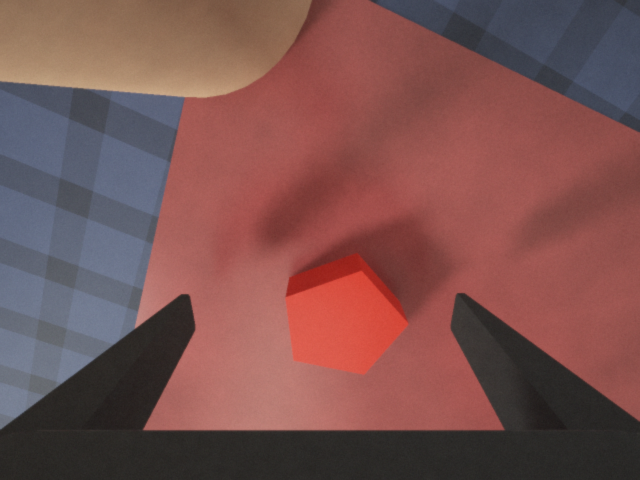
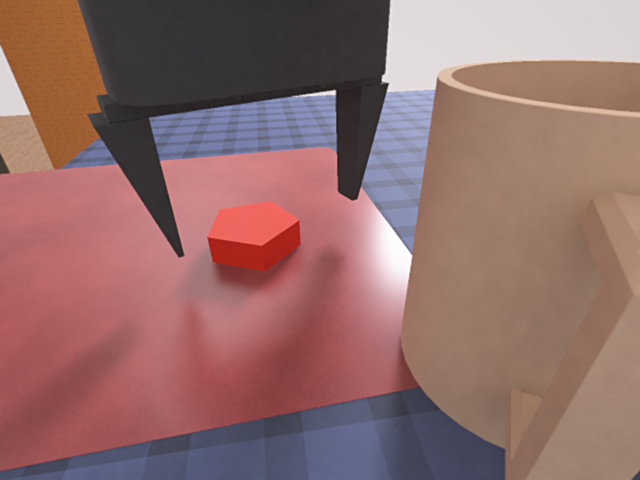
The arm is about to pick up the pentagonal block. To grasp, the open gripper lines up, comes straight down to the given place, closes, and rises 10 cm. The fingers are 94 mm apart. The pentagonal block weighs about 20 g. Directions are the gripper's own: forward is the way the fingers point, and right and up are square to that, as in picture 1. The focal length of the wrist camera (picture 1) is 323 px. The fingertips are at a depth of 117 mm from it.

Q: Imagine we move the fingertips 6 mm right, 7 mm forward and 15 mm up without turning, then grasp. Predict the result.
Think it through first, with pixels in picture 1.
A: Open fingertips: [211, 265] and [469, 264]
Their height above the table: 11 mm
Way in: clear.
The fingers overlap it by 5 mm from their tips.
They meet a corner or a slope.
That's too steep for friction to hold.
Answer: It slips out as the fingers close.
